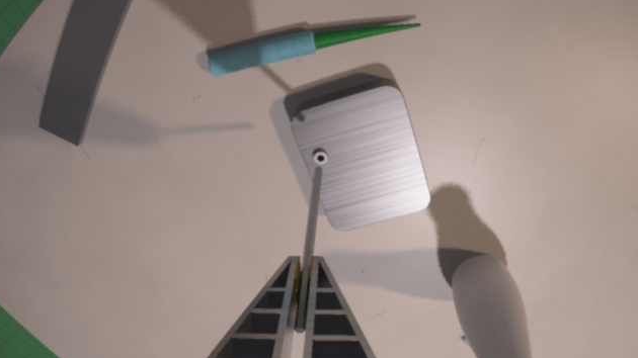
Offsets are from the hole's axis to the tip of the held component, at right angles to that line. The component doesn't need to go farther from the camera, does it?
Yes, it does.

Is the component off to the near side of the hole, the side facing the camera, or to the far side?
near

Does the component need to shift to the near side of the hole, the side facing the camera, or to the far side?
far

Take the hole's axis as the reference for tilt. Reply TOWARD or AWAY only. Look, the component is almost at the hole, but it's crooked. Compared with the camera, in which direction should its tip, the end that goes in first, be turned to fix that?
AWAY

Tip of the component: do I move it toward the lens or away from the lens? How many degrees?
Away from the lens, 10°
